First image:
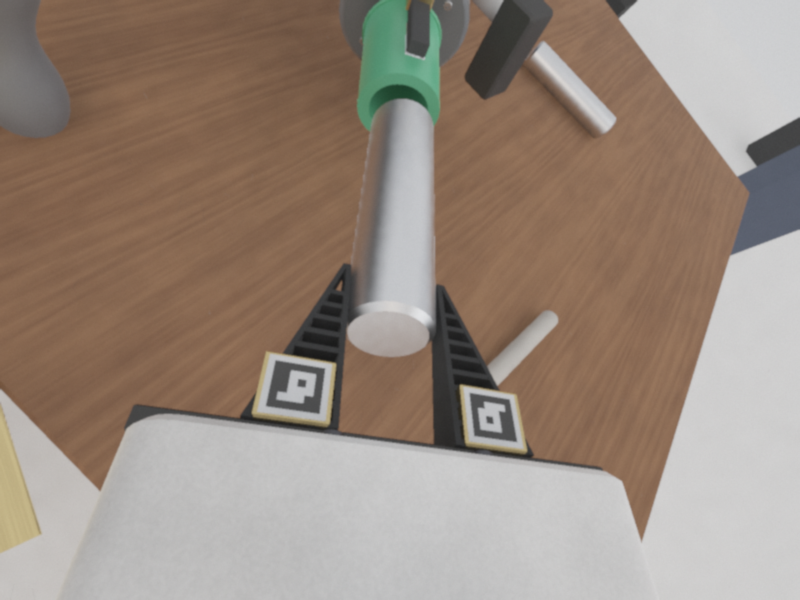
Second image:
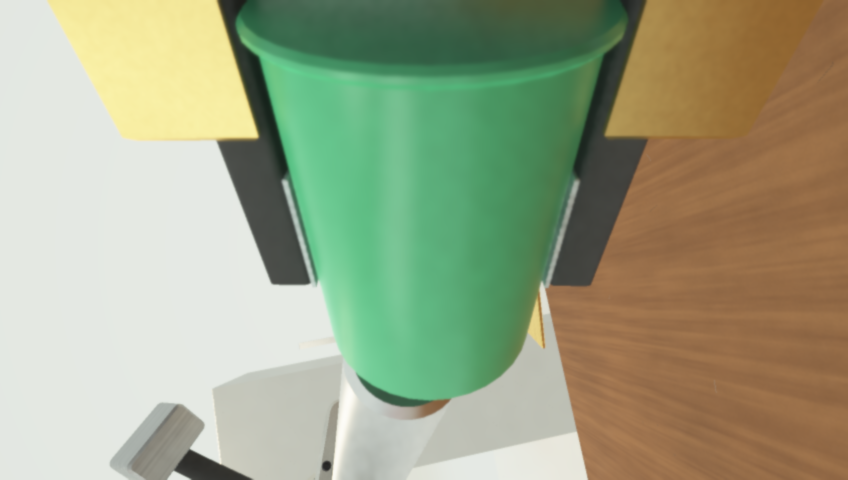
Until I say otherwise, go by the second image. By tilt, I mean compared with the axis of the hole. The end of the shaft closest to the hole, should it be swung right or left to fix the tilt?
It should be swung left.
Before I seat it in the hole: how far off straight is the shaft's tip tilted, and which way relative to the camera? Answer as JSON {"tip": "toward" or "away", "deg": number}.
{"tip": "toward", "deg": 5}
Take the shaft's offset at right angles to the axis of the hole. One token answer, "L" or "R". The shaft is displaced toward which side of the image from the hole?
L
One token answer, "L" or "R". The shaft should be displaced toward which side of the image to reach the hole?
R
